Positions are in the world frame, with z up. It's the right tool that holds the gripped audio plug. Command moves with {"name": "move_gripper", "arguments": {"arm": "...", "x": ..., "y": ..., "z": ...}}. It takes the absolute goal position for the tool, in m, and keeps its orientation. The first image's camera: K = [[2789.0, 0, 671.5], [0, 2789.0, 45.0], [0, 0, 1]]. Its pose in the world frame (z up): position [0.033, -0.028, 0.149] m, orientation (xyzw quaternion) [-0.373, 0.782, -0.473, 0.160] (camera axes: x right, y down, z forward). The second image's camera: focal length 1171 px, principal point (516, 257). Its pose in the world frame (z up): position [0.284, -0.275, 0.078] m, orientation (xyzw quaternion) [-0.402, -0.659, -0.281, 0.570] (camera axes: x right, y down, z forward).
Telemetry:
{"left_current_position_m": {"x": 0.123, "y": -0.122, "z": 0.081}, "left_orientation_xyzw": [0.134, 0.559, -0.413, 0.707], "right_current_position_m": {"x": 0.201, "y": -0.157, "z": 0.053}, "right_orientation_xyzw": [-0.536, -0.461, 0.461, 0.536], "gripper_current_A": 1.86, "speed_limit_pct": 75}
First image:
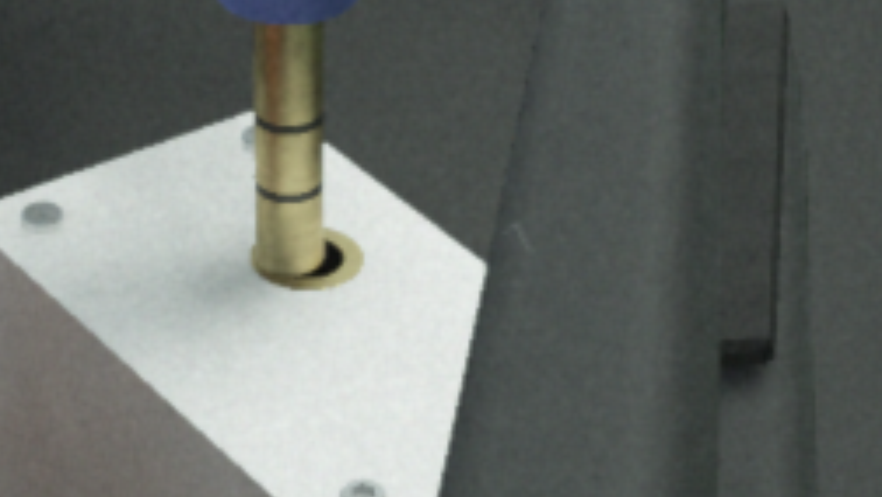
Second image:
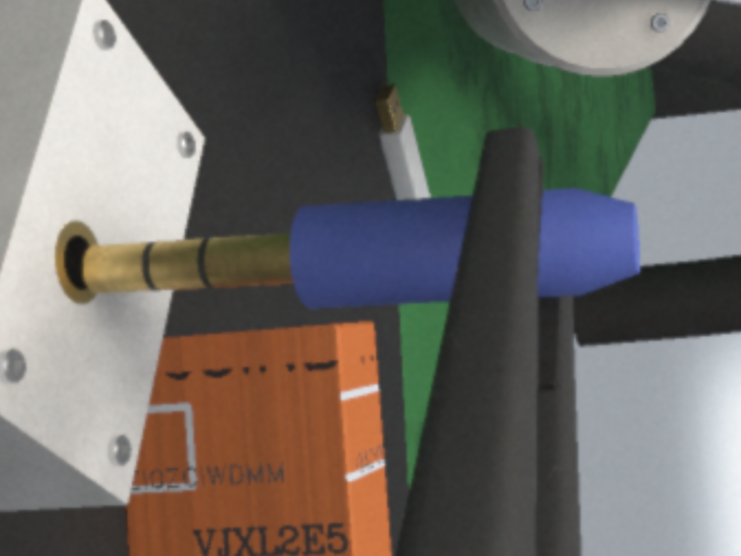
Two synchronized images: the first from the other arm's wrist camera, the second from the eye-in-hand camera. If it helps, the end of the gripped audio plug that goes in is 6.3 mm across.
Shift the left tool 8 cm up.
{"name": "move_gripper", "arguments": {"arm": "left", "x": 0.123, "y": -0.122, "z": 0.161}}
